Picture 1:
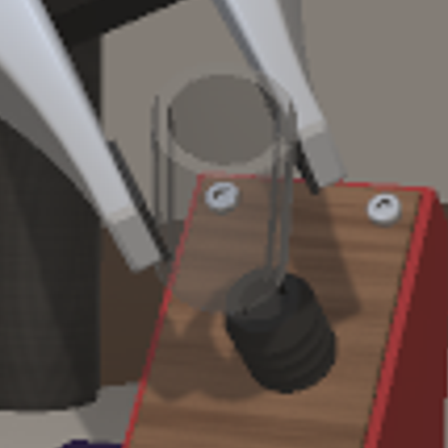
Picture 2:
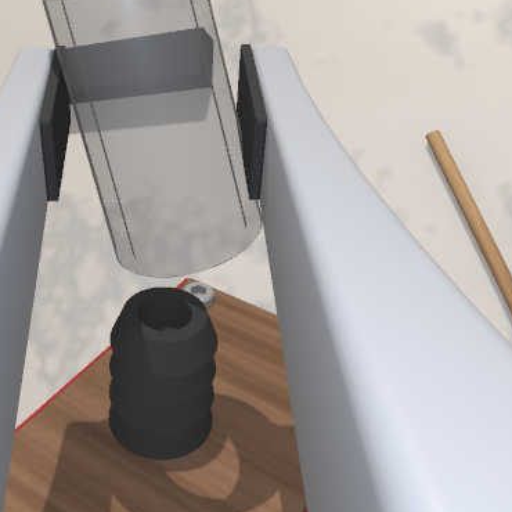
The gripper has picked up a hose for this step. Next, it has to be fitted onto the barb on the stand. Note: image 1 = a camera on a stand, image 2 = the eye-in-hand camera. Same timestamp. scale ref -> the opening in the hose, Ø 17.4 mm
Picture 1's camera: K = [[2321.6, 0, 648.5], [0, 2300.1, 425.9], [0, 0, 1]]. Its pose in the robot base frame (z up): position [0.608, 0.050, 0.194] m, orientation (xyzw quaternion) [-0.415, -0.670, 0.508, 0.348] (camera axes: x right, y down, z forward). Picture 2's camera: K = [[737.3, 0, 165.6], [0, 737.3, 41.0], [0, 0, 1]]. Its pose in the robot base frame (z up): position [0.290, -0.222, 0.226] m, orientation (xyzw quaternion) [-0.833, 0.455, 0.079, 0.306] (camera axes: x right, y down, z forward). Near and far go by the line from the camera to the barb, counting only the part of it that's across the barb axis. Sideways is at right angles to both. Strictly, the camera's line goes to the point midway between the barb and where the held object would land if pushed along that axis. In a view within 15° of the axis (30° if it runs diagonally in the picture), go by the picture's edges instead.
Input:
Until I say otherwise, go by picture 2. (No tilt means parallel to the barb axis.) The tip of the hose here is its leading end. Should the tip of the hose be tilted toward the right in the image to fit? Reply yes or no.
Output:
no

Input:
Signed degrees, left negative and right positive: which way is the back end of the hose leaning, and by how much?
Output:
-16°

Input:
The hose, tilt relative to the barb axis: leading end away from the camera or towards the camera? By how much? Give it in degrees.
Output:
Towards, 4°

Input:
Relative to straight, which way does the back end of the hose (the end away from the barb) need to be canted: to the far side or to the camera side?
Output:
Camera side

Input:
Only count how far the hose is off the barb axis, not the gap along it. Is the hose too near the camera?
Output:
Yes

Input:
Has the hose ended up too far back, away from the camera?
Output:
No

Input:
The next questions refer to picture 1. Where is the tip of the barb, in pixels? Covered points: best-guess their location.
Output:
[263, 299]

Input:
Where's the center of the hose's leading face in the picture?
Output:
[221, 258]

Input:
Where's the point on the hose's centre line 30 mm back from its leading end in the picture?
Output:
[223, 155]

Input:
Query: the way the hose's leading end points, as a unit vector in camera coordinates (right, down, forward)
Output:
[-0.17, 0.49, 0.86]

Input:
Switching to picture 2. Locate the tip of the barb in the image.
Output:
[165, 312]

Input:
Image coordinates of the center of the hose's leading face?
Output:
[189, 235]

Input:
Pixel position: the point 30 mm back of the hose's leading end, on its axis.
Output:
[138, 43]

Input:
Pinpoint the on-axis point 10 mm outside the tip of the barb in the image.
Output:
[167, 256]

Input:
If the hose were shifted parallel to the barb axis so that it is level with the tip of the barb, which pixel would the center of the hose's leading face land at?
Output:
[184, 319]

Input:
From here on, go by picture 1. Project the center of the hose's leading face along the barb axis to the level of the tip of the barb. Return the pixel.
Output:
[244, 300]

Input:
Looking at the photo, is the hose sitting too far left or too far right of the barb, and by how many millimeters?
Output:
Too far left, 3 mm
